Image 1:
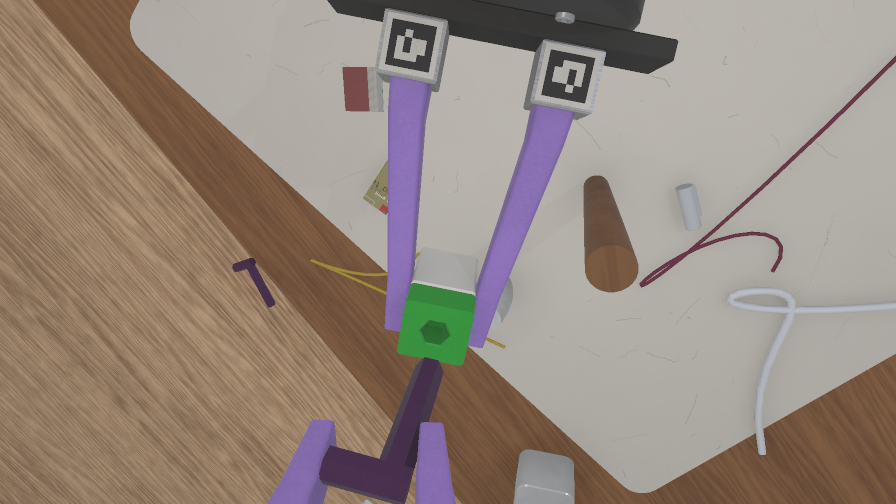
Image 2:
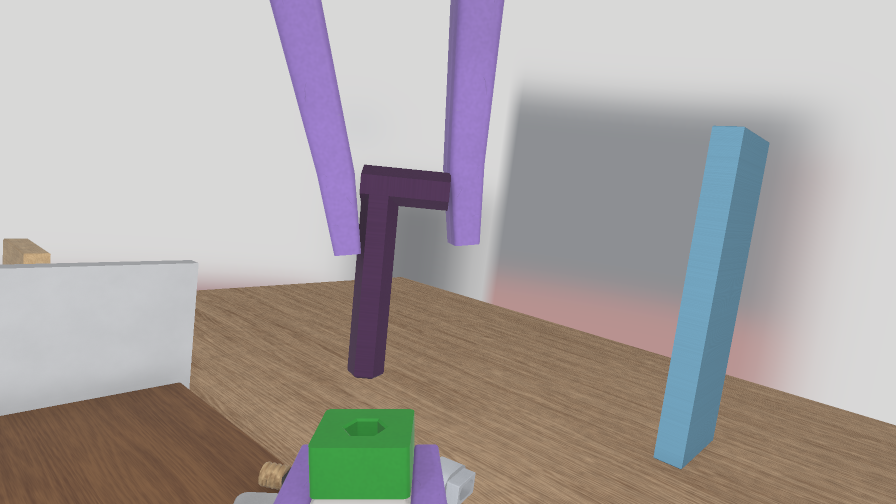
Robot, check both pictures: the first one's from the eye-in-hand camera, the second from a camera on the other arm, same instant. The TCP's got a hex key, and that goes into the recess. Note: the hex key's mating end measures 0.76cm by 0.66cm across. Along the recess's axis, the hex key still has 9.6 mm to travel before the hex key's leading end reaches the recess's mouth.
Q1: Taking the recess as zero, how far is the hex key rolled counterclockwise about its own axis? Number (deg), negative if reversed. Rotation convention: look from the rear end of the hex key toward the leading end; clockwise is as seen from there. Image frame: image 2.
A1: 0.4

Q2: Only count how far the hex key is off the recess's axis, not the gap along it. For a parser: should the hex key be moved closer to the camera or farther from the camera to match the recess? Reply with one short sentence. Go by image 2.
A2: It should be moved closer to the camera.

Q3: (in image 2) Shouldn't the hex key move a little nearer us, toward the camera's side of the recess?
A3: Yes

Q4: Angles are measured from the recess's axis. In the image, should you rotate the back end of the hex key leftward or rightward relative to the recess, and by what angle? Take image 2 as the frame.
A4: Leftward, 5.6°

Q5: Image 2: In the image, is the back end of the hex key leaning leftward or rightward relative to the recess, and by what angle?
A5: Rightward, 5.6°
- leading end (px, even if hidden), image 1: (430, 367)
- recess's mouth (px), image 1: (434, 333)
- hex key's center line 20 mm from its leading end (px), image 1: (412, 418)
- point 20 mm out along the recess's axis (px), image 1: (426, 378)
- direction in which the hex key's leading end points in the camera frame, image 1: [0.18, -0.38, 0.91]
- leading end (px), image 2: (365, 373)
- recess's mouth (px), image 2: (365, 426)
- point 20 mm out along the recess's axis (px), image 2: (363, 330)
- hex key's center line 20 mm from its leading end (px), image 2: (373, 279)
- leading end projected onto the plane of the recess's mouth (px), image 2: (365, 417)
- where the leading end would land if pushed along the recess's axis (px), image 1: (433, 347)

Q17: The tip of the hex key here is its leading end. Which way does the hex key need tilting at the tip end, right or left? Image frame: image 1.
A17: Left

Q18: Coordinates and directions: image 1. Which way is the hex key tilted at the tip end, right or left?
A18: Right
